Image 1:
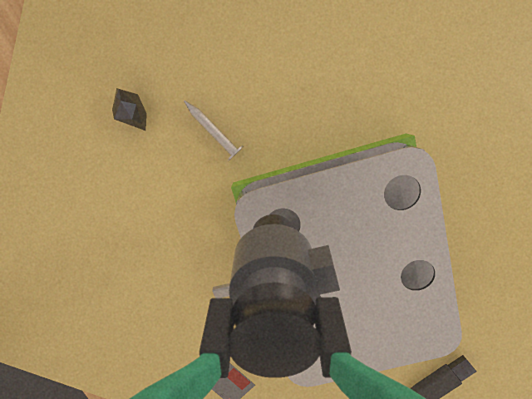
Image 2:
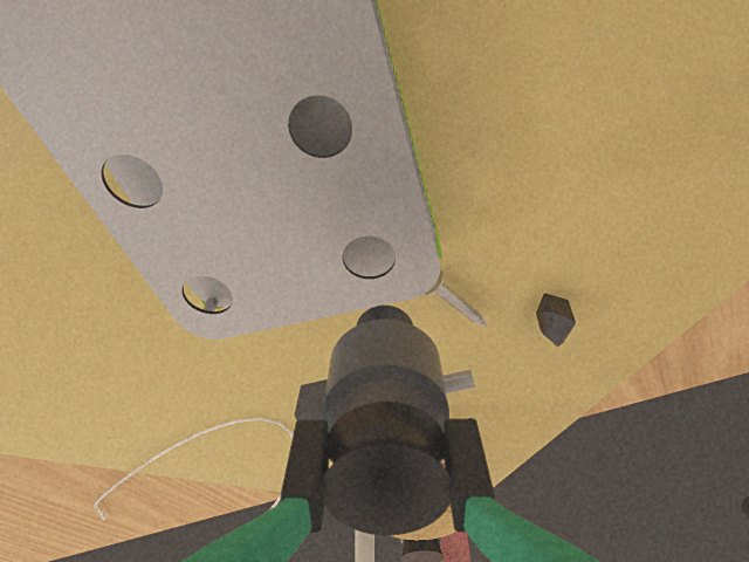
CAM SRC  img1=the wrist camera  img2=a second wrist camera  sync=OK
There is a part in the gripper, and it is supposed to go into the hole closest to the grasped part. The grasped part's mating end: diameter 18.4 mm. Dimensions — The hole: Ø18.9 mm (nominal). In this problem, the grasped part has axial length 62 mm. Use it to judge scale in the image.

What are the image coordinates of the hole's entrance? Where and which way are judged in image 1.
[282, 225]
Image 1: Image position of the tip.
[273, 231]
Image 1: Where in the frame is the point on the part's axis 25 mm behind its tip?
[273, 266]
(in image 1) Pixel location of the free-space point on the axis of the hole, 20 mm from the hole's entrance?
[284, 240]
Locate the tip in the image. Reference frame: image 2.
[384, 328]
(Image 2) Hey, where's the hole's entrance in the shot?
[368, 258]
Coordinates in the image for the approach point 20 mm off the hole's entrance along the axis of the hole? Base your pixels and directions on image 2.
[367, 295]
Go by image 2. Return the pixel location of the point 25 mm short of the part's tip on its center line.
[385, 378]
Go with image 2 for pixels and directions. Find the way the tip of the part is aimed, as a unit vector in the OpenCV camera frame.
[0.01, -0.46, 0.89]
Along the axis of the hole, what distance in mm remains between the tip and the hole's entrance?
27.6 mm
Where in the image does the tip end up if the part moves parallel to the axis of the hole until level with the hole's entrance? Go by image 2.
[384, 275]
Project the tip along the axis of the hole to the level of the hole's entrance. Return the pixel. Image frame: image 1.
[272, 211]
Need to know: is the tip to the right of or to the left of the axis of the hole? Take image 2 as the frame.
Right
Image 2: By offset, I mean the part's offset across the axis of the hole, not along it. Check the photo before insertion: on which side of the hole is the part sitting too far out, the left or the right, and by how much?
The right, 5.7 mm
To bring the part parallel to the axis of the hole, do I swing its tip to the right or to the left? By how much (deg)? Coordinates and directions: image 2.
0 degrees
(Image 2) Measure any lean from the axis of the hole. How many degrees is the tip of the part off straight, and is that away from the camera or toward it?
11°, away from the camera
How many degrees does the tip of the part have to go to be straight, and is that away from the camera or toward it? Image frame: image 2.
11°, toward the camera
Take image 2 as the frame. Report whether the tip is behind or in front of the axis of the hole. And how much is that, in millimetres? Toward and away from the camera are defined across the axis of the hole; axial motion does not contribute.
7.4 mm behind
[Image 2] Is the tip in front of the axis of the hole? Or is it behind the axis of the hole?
Behind
